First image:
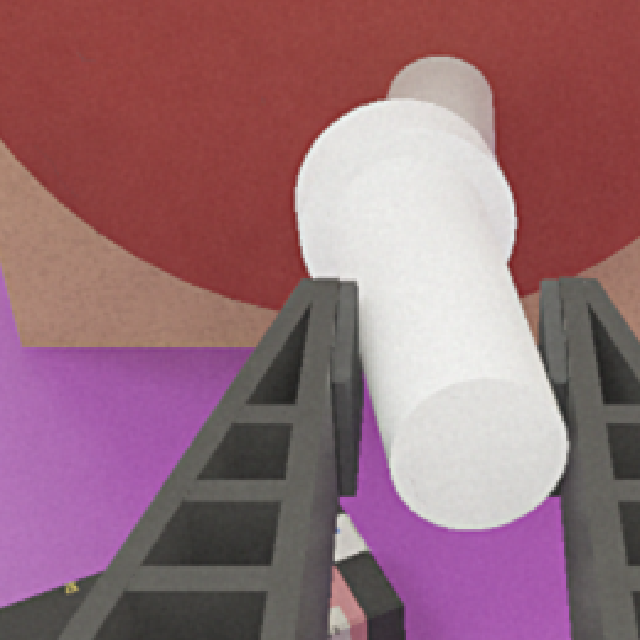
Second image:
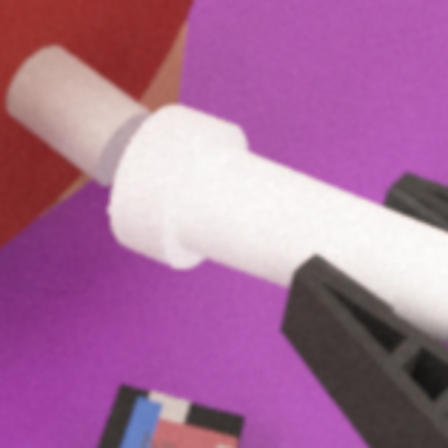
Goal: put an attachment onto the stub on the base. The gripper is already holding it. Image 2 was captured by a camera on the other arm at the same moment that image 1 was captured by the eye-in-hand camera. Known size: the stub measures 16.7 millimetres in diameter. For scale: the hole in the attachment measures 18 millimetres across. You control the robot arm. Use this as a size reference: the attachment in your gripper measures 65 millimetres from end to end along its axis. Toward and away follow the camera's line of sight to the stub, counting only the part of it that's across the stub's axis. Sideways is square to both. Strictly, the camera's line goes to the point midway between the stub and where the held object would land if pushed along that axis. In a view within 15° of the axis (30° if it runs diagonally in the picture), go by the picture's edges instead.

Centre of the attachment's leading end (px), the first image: [398, 197]
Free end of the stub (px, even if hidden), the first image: [439, 187]
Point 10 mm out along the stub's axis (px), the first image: [438, 226]
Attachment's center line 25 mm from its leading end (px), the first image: [423, 275]
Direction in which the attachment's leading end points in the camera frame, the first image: [-0.15, -0.46, 0.87]
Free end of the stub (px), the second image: [126, 148]
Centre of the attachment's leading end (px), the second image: [154, 176]
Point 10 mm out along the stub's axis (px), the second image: [164, 177]
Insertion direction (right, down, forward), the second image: [-0.73, -0.48, 0.50]
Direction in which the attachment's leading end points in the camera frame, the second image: [-0.82, -0.26, 0.51]
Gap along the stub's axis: 11.8 mm
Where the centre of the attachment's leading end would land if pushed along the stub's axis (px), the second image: [108, 141]
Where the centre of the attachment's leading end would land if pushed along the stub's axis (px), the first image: [401, 152]
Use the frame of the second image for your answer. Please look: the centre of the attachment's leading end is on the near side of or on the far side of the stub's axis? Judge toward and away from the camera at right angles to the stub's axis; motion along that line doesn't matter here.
Near side
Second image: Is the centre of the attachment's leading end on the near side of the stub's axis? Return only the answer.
Yes
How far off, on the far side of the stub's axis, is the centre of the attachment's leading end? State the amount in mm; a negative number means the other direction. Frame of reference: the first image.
-5.7
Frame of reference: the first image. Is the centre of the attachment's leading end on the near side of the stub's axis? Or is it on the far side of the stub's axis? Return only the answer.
Near side
